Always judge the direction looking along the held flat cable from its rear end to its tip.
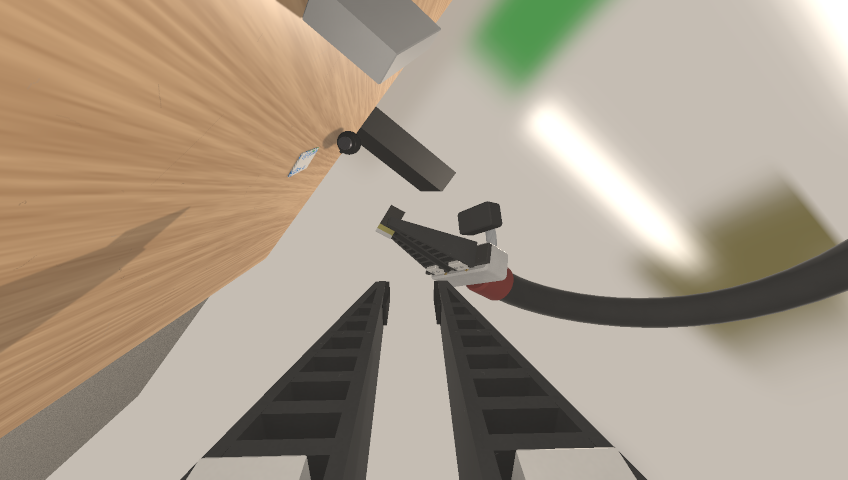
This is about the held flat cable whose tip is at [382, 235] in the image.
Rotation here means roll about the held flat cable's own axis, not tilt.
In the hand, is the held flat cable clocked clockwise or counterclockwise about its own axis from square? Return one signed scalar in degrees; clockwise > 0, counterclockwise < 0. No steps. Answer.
25
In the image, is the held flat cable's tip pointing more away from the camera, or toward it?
toward
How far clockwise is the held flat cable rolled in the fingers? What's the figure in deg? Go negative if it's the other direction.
25
